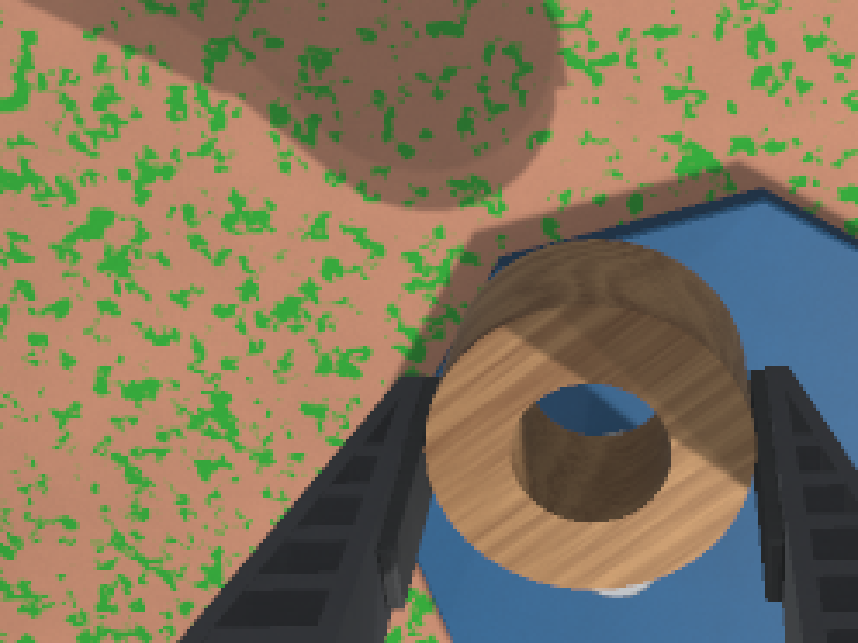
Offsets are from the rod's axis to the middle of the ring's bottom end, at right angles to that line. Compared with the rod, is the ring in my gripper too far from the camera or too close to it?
It's too close to the camera.
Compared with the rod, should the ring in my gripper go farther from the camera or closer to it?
It should go farther from the camera.
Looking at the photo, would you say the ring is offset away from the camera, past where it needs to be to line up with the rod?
No
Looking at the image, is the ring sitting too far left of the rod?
Yes
